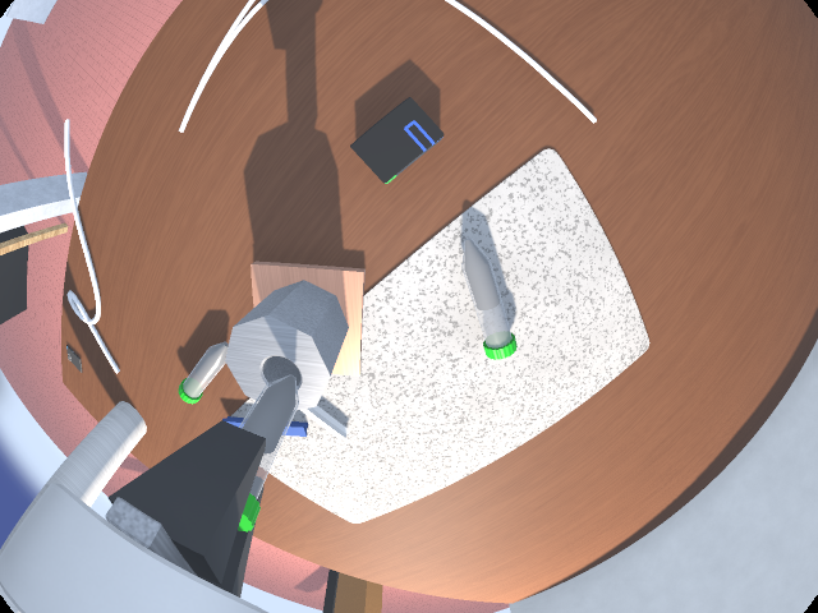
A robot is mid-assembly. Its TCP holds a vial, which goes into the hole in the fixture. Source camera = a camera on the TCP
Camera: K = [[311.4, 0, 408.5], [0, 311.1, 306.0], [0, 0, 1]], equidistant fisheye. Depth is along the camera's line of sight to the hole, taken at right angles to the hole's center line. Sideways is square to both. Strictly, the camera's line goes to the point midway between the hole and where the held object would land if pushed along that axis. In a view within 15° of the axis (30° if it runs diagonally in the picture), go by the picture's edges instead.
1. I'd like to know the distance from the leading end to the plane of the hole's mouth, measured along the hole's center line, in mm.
5.2 mm
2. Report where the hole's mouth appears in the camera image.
[280, 375]
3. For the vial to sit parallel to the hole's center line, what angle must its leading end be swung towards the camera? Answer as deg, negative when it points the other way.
-1.1
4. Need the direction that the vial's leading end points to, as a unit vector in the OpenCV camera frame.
[0.02, -0.37, 0.93]
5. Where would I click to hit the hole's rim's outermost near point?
[288, 361]
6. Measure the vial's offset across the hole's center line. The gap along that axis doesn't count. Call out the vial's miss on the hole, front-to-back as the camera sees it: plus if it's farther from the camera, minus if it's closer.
-6.7 mm
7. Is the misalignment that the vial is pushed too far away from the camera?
No
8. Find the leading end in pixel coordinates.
[291, 378]
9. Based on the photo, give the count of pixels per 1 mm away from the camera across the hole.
1.4
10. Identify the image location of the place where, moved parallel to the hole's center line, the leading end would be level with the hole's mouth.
[294, 373]
